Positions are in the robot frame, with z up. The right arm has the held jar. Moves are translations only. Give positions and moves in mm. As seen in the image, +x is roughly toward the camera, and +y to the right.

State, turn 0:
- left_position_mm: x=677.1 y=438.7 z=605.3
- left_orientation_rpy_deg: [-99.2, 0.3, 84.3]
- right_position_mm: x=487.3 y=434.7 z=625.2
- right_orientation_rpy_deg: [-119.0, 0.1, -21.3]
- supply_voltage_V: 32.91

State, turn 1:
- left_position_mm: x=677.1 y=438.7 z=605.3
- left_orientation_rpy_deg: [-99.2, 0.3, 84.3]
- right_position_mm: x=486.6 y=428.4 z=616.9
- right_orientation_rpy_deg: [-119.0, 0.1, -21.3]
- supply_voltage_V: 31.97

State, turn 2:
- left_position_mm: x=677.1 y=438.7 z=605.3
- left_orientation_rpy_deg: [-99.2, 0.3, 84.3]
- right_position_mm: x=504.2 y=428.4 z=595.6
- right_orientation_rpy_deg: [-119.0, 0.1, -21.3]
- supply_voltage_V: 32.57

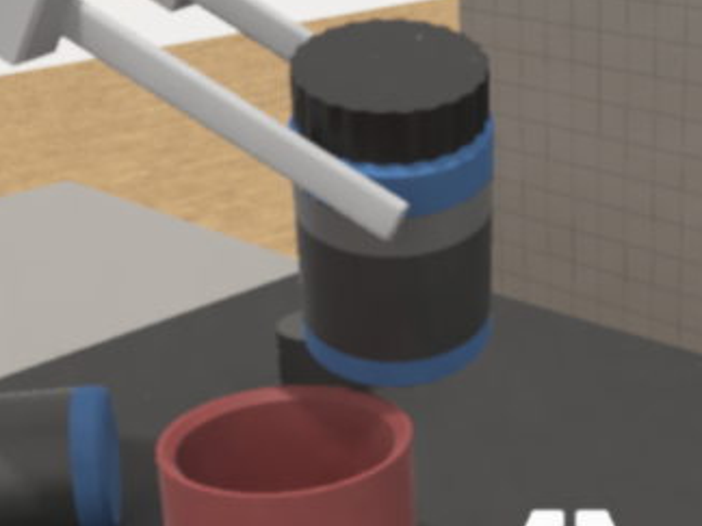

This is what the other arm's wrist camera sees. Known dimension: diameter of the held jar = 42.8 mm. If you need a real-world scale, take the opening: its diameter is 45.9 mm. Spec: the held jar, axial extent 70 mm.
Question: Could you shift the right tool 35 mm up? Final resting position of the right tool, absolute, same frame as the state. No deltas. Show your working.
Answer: Now at x=504.2 y=428.4 z=595.6
Move by x=0.0 y=0.0 z=35.0
x: 504.2 + 0.0 = 504.2
y: 428.4 + 0.0 = 428.4
z: 595.6 + 35.0 = 630.6
Answer: x=504.2 y=428.4 z=630.6
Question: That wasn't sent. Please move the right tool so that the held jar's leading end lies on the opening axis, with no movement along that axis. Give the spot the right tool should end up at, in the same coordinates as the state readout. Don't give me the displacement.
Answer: x=539.4 y=404.9 z=595.6
